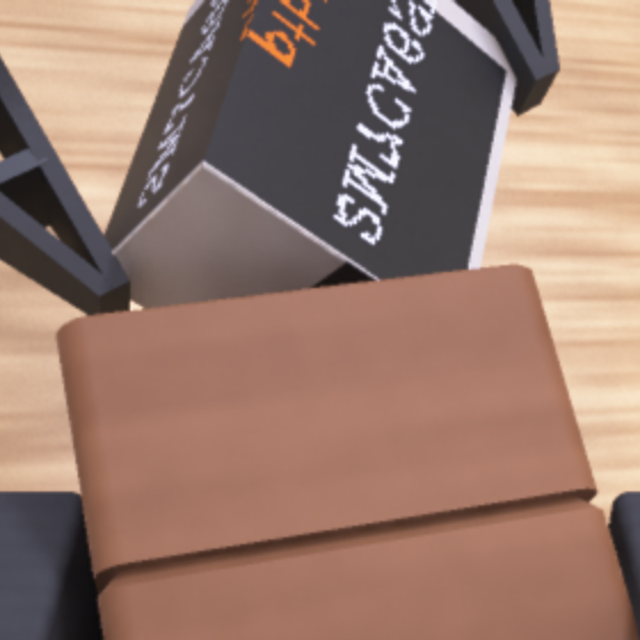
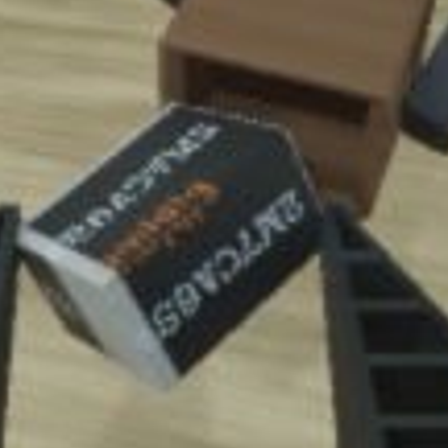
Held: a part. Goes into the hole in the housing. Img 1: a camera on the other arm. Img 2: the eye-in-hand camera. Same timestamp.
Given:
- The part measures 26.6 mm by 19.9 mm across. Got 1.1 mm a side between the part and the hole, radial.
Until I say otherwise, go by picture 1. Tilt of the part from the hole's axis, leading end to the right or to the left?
left

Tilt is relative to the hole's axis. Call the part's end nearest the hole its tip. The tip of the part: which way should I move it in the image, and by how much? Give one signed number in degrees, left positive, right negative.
-23°

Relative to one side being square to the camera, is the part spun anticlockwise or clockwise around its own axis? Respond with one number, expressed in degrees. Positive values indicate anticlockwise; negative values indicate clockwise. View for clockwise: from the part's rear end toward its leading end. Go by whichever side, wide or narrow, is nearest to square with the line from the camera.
24

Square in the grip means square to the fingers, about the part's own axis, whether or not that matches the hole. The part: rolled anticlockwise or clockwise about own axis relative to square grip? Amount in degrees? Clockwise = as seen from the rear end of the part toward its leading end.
anticlockwise, 35°

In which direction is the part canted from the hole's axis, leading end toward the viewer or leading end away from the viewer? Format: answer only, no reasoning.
toward

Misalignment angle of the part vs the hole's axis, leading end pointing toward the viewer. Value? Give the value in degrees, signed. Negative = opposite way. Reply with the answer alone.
11

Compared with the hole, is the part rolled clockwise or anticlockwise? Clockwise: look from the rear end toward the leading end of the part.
anticlockwise
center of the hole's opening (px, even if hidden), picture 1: (288, 377)
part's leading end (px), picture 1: (274, 309)
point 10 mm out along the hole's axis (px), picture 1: (265, 273)
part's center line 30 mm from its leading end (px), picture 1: (344, 63)
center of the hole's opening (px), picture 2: (266, 135)
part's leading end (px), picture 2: (251, 167)
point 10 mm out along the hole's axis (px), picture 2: (246, 181)
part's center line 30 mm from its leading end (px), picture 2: (105, 293)
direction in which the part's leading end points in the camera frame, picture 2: [0.71, -0.61, 0.35]
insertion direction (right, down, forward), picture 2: [0.36, -0.73, 0.59]
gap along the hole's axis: 6.7 mm
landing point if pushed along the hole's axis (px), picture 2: (265, 136)
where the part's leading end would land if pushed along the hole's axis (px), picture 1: (290, 379)

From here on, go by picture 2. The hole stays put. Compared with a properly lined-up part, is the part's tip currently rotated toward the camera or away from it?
The tip is rotated 12° toward the camera.

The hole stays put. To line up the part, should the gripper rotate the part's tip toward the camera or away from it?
Rotate the tip 12° away from the camera.
